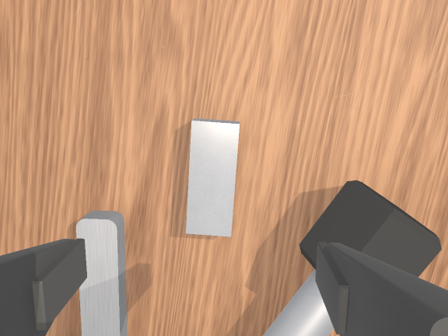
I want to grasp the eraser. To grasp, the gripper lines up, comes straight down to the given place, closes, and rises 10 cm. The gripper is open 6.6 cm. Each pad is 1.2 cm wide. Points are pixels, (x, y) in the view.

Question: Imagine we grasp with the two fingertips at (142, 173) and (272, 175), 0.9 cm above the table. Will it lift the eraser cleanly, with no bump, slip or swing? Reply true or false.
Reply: true
